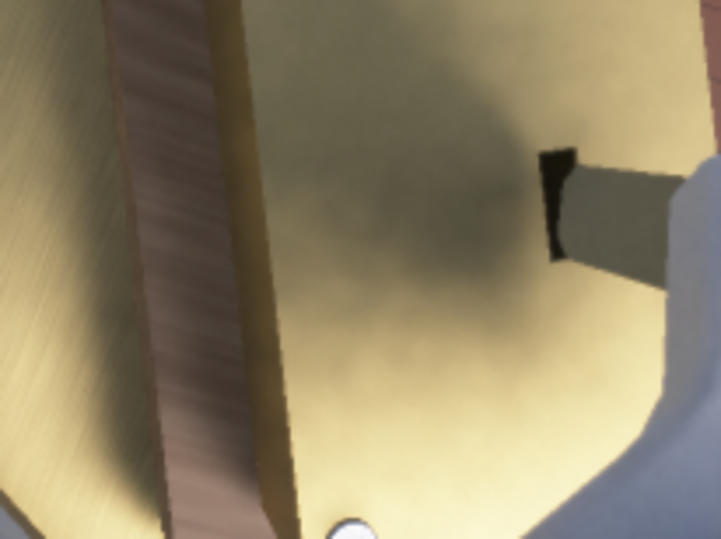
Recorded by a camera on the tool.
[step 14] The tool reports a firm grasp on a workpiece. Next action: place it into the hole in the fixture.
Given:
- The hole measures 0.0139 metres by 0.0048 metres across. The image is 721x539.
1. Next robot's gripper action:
Tilt the workpiece's rear end 3 degrees away from the camera, pivoting on its tip. Turn it 14 degrees counterclockwise, as seen from its rear end. Move the workpiece 2.0 mm away from the camera. Then slide it straight in.
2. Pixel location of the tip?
(564, 209)
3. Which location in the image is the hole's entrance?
(563, 204)
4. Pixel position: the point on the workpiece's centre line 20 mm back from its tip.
(608, 218)
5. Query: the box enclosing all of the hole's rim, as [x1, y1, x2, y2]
[539, 148, 587, 261]
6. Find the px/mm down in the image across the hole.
7.8
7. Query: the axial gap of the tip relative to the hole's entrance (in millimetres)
7.1
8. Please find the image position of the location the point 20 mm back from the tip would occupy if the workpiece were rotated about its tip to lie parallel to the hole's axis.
(615, 220)
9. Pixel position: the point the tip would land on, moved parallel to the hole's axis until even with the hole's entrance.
(548, 205)
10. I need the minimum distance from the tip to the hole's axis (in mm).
2.0
